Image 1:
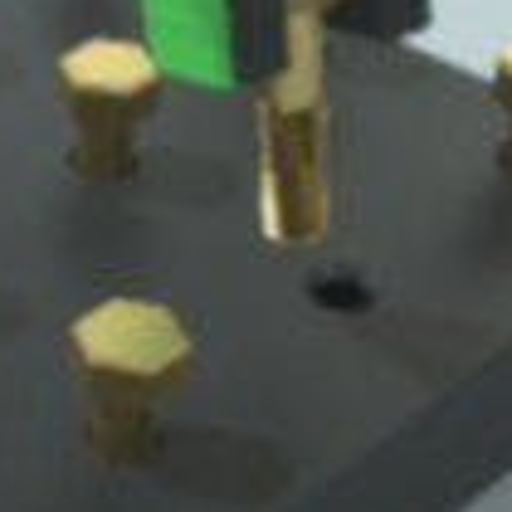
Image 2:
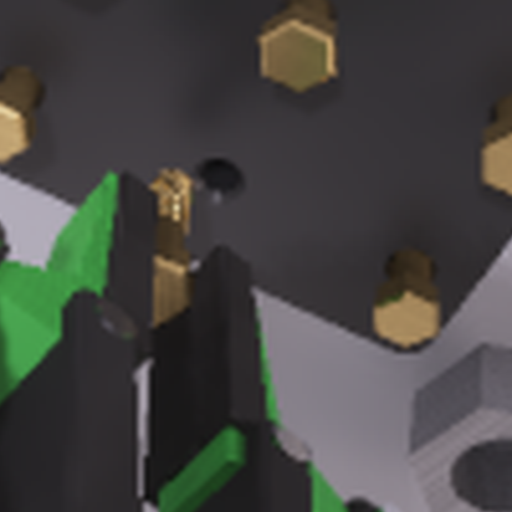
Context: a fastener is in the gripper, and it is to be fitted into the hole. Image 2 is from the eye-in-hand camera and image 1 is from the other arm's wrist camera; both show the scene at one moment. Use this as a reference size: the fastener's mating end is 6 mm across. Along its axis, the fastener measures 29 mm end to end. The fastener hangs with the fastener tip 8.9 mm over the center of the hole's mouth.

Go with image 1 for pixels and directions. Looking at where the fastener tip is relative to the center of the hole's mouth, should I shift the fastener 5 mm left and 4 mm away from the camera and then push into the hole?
No. That move goes the wrong way. Swing the fastener's tail end 7.9° right and 8.8° towards the camera, pivoting on its tip. Shift the fastener 5 mm right and 4 mm away from the camera. Then push it straight in.
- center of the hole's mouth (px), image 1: (343, 288)
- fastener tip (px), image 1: (296, 233)
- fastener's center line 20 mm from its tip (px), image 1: (289, 40)
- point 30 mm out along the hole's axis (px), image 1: (378, 28)
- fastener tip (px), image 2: (172, 187)
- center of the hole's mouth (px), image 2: (218, 180)
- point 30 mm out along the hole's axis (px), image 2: (177, 309)
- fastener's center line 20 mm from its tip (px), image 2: (159, 255)
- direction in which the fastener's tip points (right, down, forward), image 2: [0.15, -0.45, 0.88]
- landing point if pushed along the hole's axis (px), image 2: (185, 153)
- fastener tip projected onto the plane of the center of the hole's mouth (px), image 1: (288, 306)
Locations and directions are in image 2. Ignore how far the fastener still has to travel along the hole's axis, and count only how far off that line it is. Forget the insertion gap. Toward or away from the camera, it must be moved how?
Away from the camera
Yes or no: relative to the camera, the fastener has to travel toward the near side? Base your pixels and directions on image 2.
No
